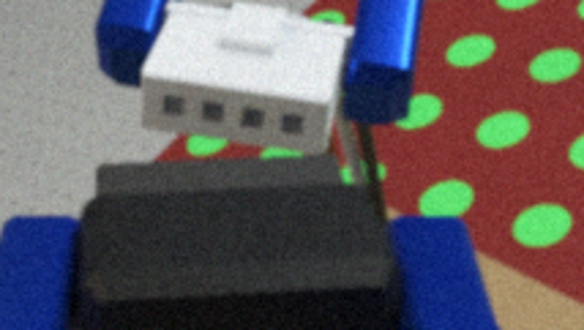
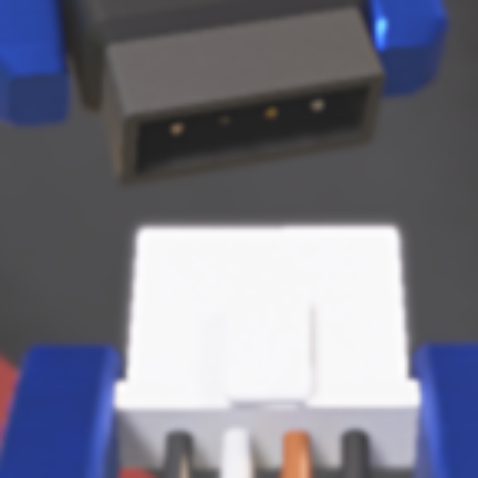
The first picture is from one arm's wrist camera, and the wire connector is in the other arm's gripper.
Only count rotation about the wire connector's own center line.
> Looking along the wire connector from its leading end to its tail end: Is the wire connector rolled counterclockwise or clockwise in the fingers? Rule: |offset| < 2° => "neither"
neither
